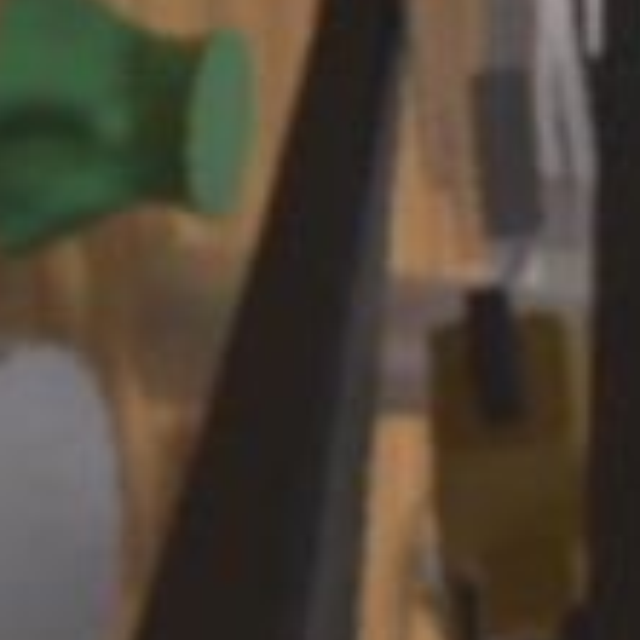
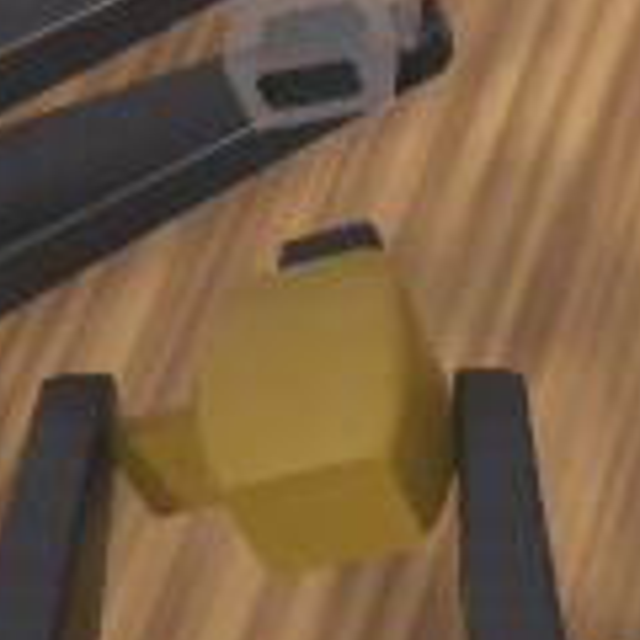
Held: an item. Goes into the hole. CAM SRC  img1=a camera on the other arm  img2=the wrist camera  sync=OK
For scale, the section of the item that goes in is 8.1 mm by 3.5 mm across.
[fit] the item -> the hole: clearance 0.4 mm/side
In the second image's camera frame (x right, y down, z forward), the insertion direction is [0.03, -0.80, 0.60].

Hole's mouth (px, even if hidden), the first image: (508, 190)
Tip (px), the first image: (487, 325)
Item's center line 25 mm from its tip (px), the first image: (532, 496)
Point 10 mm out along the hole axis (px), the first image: (516, 286)
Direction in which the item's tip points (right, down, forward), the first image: [-0.10, -0.71, -0.69]
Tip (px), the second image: (332, 245)
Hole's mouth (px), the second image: (309, 85)
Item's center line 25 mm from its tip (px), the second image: (325, 481)
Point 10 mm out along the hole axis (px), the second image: (301, 170)
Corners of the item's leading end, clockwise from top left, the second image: (279, 242), (370, 219), (384, 248), (294, 271)
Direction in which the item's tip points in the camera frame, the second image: [-0.02, -0.73, 0.69]
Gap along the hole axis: 16.7 mm
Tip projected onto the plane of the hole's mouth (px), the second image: (344, 100)
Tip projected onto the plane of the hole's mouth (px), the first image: (472, 170)

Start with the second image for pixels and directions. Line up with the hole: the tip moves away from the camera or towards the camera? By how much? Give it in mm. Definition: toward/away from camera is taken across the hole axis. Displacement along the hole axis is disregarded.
Towards, 1.3 mm

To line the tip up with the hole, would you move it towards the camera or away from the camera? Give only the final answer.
Towards

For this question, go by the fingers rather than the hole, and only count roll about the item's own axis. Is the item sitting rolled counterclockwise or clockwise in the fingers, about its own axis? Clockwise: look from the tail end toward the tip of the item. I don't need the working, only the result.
Counterclockwise

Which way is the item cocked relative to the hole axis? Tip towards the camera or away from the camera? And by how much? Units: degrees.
Away, 7 deg

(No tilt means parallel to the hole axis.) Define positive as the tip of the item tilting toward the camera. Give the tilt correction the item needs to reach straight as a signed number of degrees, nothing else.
7

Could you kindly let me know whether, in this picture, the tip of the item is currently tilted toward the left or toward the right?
The tip is tilted toward the left.

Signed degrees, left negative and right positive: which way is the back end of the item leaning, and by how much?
+2°

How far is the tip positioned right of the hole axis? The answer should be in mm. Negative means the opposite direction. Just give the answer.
3.0
